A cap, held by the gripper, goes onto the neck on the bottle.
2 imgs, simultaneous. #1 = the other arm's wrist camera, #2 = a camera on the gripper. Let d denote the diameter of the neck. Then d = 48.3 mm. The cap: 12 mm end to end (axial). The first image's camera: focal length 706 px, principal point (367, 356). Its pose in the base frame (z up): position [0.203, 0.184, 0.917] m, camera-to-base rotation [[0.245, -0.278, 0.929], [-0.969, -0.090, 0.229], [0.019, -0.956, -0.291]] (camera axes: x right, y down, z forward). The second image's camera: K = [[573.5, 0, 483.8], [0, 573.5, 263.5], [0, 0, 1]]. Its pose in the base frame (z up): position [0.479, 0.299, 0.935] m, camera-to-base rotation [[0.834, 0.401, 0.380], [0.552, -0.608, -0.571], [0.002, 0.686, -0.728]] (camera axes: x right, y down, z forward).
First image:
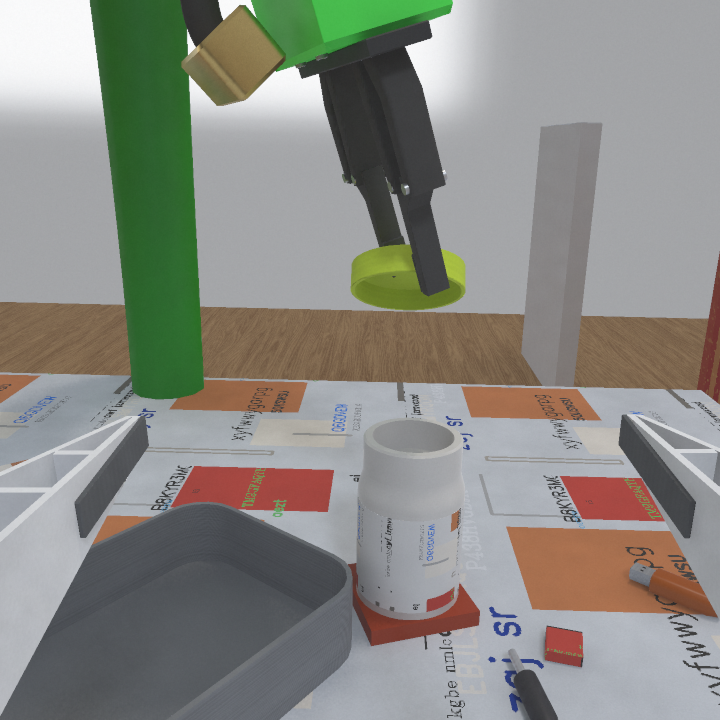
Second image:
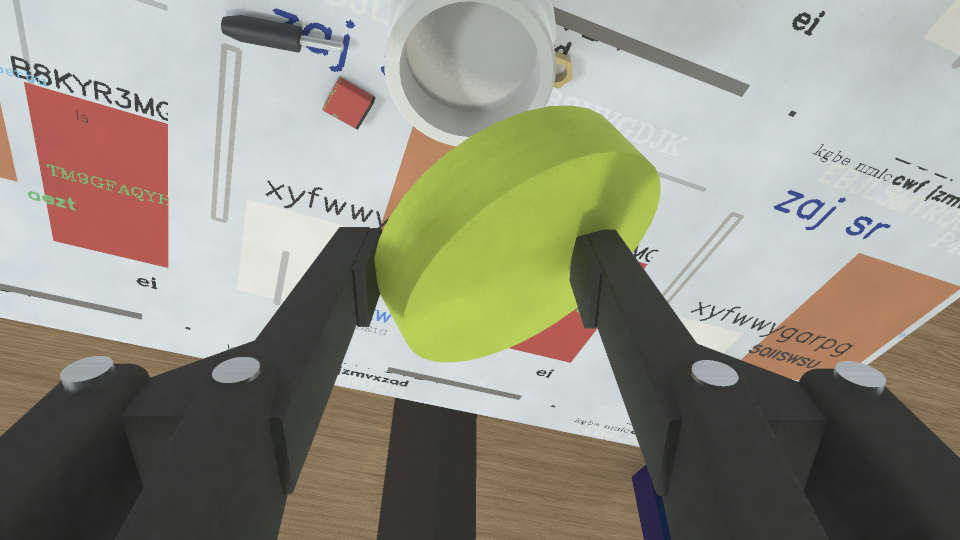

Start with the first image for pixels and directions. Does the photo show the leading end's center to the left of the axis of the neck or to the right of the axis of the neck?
left

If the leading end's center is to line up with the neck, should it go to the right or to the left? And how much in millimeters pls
5.3 mm right

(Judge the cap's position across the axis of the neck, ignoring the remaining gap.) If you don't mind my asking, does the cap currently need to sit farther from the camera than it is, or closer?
closer

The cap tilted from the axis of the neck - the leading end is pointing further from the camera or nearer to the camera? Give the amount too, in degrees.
32° nearer

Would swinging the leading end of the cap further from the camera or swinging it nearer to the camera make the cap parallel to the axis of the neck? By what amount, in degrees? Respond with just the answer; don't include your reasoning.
32° further

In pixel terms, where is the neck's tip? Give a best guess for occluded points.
(413, 435)

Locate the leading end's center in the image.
(407, 292)

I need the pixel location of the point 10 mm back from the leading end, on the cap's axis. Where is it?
(408, 272)

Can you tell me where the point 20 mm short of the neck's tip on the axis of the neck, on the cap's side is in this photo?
(415, 396)

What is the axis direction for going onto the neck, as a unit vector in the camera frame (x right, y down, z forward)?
[-0.02, 0.96, 0.29]

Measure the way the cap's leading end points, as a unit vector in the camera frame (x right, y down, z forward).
[-0.03, 0.97, -0.25]

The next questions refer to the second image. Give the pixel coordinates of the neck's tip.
(470, 74)

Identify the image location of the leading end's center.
(504, 224)

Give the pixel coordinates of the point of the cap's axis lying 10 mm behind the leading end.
(532, 262)

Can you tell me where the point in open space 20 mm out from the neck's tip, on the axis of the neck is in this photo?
(469, 109)

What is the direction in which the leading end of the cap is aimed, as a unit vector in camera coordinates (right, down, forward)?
[-0.49, -0.72, 0.49]

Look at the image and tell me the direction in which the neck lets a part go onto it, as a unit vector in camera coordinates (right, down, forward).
[0.00, -0.69, 0.73]

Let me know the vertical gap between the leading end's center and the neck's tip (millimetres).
69.1

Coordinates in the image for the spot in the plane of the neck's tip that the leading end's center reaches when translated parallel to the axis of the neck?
(497, 66)

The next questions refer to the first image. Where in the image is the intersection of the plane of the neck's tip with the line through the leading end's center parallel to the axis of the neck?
(402, 430)

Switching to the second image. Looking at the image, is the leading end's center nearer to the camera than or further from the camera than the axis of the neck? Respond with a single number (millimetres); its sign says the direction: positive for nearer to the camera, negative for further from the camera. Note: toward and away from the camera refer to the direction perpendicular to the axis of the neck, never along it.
2.5
